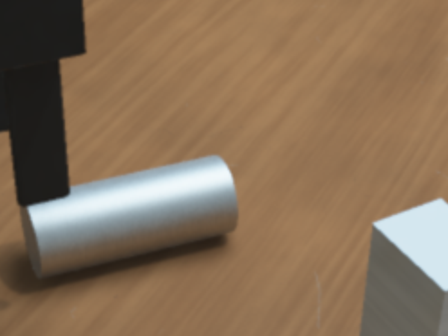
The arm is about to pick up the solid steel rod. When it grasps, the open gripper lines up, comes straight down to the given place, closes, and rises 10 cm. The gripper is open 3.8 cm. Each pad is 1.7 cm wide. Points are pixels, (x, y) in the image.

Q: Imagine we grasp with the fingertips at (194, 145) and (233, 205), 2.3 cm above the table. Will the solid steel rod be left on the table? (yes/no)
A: yes
